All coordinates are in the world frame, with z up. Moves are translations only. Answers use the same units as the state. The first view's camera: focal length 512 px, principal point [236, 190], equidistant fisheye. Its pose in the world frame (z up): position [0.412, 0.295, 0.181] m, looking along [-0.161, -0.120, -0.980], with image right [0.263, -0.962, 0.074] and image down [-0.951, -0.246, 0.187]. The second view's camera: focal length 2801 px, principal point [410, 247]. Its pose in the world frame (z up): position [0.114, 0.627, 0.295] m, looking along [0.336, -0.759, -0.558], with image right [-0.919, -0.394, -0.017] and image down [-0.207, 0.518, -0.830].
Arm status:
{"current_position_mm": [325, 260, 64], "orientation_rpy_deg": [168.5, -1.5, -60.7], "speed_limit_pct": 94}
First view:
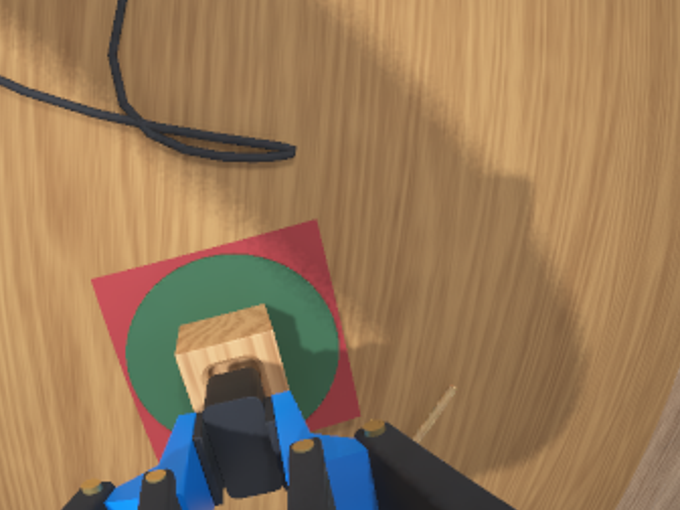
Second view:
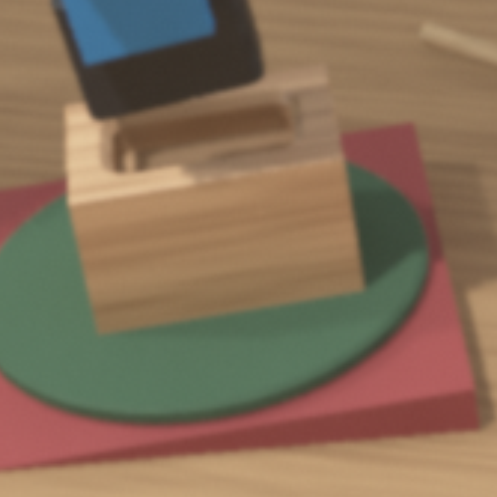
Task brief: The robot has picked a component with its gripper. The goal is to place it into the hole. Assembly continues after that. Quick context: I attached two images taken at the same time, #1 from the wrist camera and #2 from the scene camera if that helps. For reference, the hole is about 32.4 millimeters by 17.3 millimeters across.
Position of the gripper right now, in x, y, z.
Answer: [325, 260, 64]
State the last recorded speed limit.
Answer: 94%
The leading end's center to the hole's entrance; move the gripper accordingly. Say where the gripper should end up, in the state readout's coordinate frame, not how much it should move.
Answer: [322, 258, 53]
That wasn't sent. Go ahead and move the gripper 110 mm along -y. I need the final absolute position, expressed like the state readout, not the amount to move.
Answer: [325, 150, 64]
